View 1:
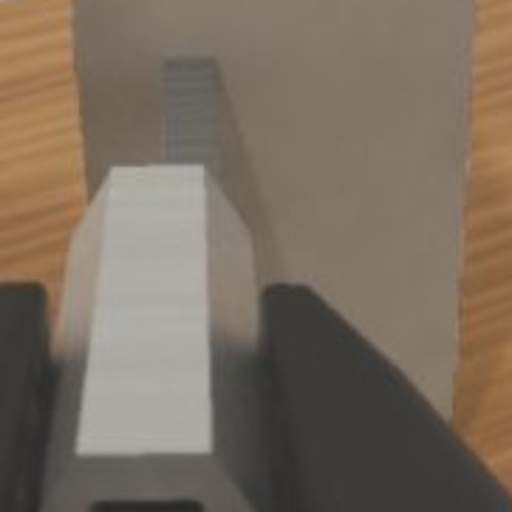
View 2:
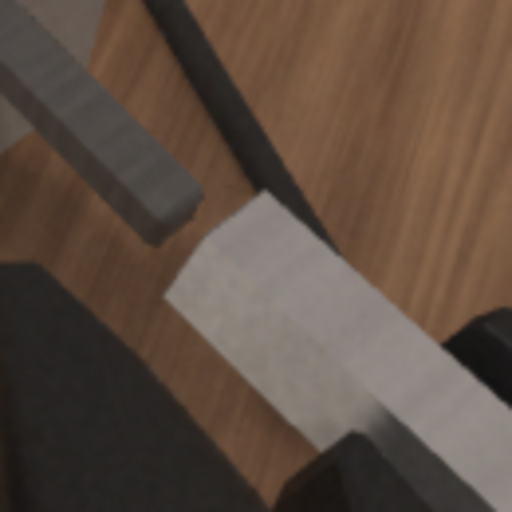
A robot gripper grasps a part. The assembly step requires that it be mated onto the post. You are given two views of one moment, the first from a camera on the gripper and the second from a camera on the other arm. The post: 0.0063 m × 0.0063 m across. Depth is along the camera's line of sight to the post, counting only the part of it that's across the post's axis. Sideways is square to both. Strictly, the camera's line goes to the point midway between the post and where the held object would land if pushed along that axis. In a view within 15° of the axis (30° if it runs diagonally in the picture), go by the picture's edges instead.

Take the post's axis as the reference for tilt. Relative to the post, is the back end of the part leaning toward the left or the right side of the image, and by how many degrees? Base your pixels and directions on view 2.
Toward the right side, 2 degrees
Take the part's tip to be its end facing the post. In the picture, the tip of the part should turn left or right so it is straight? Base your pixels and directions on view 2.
right
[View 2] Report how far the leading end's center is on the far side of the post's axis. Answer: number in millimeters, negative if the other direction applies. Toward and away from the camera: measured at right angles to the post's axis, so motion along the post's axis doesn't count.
-7.8
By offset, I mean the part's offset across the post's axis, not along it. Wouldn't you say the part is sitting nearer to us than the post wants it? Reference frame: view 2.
Yes
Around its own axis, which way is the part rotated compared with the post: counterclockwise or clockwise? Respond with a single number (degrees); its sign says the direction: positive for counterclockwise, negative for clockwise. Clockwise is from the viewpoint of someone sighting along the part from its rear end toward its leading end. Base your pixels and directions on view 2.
-1
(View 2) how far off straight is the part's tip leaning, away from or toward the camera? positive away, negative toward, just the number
+5°
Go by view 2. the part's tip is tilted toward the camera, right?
no
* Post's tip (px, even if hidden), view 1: (194, 264)
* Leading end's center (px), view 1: (160, 234)
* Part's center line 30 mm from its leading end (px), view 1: (152, 454)
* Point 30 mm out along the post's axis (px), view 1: (201, 502)
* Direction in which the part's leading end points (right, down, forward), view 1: [0.04, -0.38, 0.93]
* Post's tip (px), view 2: (181, 222)
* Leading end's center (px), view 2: (220, 249)
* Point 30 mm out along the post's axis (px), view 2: (413, 458)
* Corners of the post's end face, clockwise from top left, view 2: (167, 225), (205, 196), (194, 219), (157, 248)
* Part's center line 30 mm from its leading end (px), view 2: (484, 496)
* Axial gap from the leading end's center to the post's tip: 5.8 mm
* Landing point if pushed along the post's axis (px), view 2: (176, 204)
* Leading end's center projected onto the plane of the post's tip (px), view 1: (161, 198)
